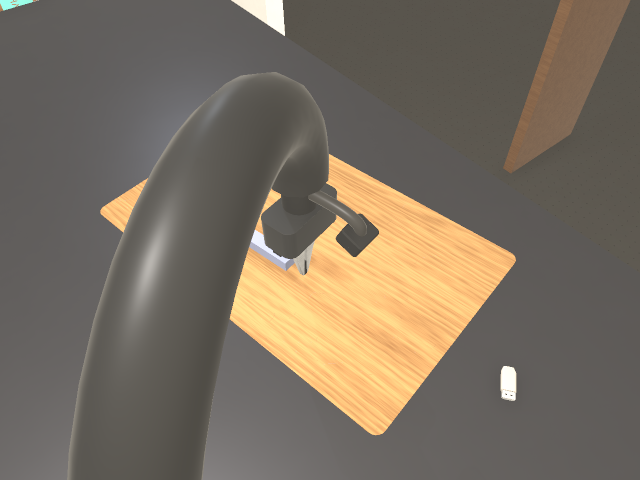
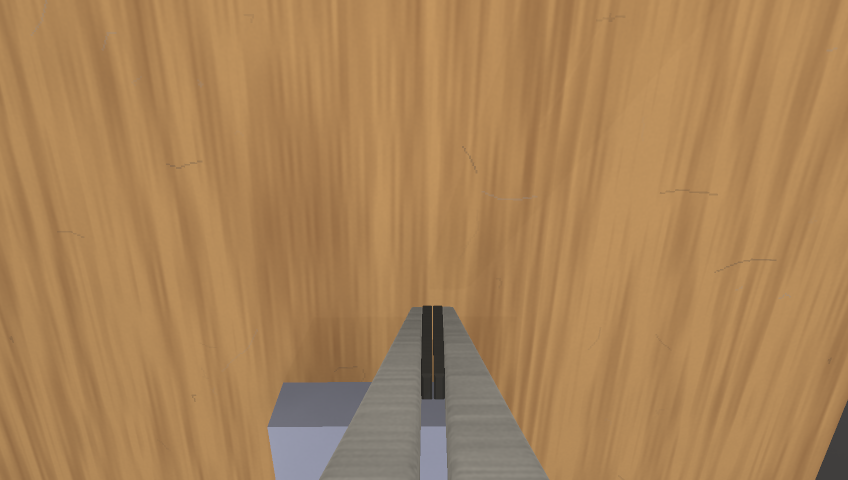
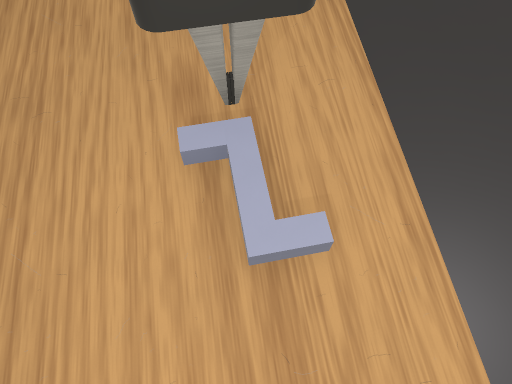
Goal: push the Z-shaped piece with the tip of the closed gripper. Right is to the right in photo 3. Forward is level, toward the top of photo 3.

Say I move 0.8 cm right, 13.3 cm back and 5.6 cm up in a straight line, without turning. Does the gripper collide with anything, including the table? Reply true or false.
true
